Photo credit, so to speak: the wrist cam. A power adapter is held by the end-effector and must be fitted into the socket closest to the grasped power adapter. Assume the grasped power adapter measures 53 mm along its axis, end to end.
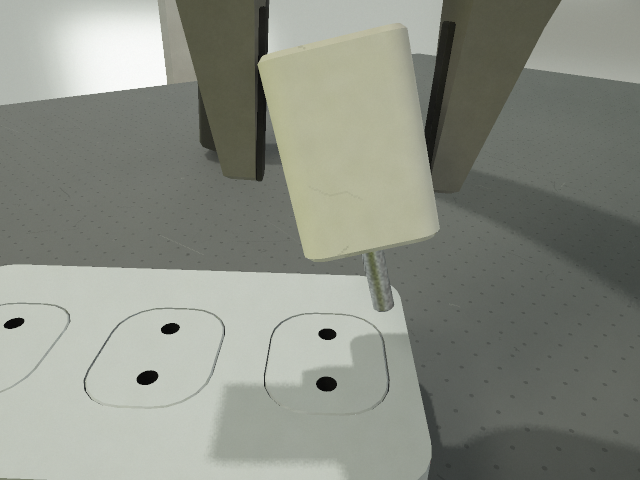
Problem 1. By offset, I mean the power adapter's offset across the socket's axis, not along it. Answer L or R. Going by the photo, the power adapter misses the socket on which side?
R

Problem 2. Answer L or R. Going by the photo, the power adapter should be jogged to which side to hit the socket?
L

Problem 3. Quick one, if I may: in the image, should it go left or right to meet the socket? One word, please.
left

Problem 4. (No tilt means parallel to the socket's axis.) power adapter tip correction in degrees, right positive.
-15

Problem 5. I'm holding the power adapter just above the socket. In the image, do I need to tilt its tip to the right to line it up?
No

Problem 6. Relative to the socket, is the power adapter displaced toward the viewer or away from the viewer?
Toward the viewer

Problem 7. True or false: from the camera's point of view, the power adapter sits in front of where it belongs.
True

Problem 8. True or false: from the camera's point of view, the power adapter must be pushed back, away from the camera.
True

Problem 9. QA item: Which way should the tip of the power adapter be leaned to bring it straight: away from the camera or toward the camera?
The tip should be leaned 10° away from the camera.

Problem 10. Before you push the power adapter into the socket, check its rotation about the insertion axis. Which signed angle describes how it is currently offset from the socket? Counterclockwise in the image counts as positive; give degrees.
+2°

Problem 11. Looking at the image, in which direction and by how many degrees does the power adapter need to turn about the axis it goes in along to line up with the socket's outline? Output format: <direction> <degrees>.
clockwise 2

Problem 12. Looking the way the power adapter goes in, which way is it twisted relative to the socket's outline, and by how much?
Counterclockwise, 2°
